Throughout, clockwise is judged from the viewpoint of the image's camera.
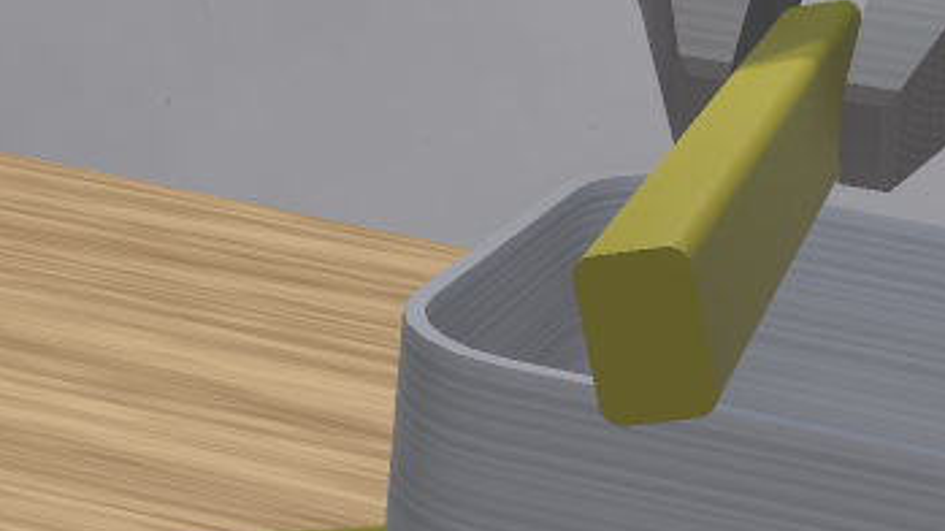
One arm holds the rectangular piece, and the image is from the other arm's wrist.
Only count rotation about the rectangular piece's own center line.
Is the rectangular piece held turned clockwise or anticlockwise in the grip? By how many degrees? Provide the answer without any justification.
17 degrees anticlockwise

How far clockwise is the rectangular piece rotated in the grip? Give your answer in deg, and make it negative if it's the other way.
-17
